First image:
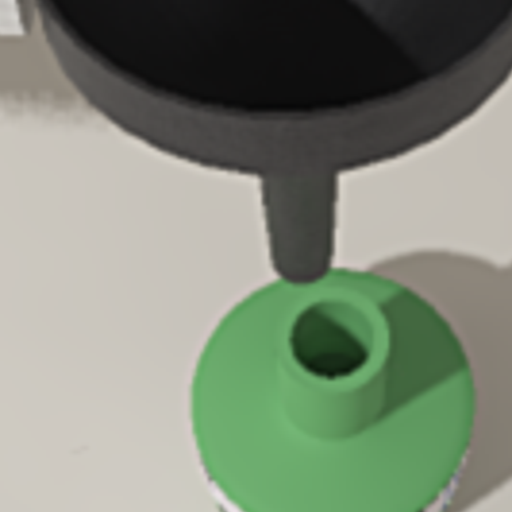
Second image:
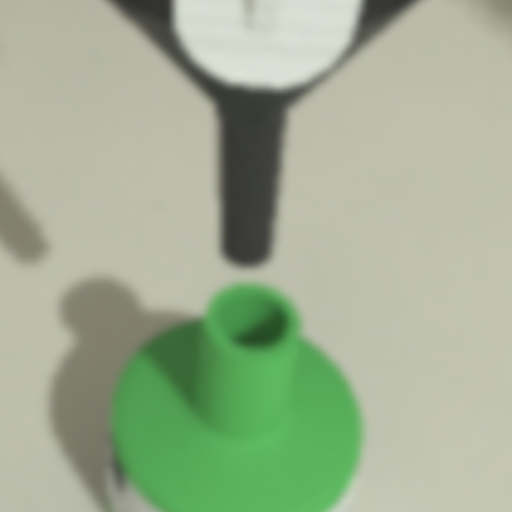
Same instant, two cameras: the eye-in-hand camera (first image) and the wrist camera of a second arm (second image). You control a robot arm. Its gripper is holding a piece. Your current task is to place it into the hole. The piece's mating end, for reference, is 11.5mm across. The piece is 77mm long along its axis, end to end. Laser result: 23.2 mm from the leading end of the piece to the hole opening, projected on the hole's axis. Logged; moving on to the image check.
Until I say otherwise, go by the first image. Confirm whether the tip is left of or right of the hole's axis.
Left
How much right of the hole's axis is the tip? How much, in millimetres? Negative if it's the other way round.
-4.1
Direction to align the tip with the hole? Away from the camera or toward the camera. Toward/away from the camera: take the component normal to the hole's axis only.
Toward
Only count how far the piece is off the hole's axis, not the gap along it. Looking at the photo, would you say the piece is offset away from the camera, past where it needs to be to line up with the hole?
Yes
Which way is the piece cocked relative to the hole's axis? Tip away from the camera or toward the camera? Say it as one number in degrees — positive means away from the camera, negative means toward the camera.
-5
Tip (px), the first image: (302, 256)
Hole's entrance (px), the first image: (331, 339)
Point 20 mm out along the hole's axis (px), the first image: (331, 288)
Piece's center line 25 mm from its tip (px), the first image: (298, 163)
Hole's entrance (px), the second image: (253, 320)
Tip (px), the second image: (246, 248)
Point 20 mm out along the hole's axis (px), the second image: (265, 244)
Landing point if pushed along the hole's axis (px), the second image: (233, 336)
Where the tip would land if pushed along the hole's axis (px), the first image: (305, 317)
